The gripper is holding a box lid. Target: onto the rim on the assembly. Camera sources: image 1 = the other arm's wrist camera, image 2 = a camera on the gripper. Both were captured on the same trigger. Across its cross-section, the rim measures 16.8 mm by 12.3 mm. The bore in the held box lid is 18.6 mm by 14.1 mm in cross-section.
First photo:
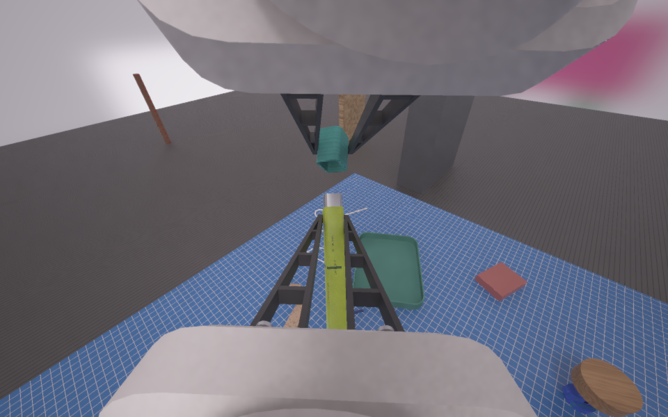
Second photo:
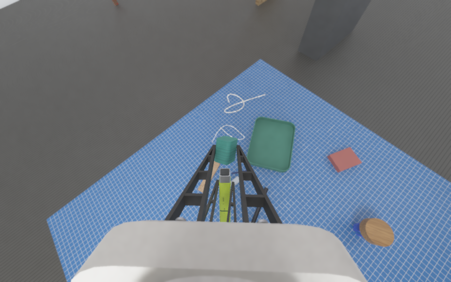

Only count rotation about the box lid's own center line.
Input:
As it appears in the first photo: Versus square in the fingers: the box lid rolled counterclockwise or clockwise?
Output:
Counterclockwise
